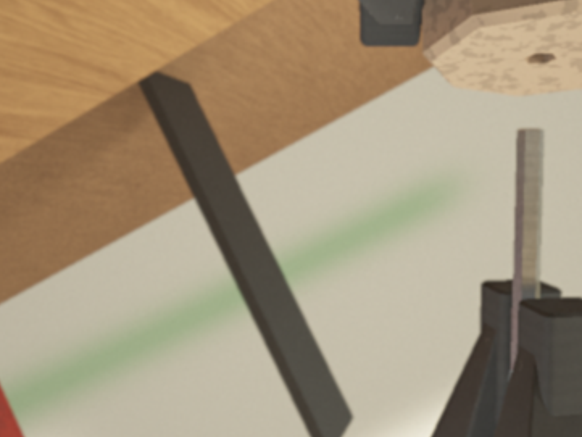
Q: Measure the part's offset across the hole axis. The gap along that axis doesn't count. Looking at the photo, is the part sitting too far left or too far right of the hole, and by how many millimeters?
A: Too far left, 1.7 mm

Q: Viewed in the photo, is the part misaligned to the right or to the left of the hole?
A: Left

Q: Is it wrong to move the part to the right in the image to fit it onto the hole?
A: No

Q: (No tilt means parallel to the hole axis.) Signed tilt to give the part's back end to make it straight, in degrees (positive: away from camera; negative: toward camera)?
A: -12°

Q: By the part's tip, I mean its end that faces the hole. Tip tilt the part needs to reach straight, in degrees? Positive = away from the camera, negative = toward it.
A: +12°

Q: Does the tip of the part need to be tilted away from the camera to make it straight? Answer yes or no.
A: yes

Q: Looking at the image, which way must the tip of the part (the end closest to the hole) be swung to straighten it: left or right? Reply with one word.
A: left

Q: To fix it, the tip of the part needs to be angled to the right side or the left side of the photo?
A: It needs to be angled to the left side.

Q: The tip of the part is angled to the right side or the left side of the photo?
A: It is angled to the right side.
